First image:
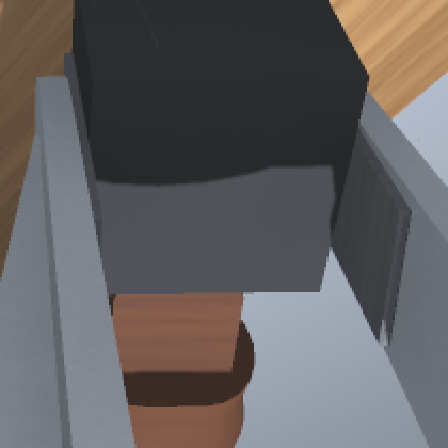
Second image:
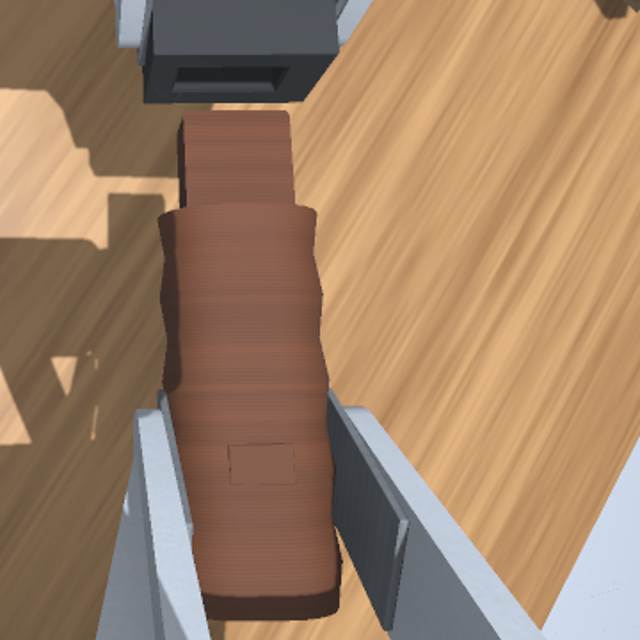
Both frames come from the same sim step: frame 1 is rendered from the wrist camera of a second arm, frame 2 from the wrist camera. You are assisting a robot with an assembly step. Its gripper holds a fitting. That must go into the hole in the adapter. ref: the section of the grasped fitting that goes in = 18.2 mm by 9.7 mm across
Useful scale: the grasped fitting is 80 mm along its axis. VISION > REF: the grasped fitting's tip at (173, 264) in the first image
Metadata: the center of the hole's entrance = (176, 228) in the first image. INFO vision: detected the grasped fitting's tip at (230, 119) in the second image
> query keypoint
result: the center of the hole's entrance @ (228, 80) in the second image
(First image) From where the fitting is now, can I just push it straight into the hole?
Yes. It's lined up and straight, so slide it straight in.
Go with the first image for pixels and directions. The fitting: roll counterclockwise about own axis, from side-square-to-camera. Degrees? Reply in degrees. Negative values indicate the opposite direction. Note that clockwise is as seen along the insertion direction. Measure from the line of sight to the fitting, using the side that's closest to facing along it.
-16
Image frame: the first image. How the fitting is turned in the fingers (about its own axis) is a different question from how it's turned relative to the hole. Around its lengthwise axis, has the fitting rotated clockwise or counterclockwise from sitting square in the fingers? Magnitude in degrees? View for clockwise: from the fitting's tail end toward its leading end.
0 degrees
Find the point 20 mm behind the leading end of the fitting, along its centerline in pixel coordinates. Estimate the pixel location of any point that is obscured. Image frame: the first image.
(162, 353)
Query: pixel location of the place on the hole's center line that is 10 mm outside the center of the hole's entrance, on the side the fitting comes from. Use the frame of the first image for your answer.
(171, 276)
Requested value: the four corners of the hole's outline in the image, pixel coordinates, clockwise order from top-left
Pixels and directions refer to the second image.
(180, 68), (287, 67), (273, 90), (173, 91)
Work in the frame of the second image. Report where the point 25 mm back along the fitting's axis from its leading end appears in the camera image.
(238, 258)
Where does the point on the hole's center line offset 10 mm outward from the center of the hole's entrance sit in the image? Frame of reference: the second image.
(231, 133)
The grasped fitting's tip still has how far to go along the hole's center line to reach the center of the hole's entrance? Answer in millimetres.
8 mm
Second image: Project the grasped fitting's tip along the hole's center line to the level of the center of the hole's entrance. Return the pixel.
(228, 80)
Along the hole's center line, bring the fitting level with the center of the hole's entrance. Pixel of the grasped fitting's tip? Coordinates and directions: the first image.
(177, 228)
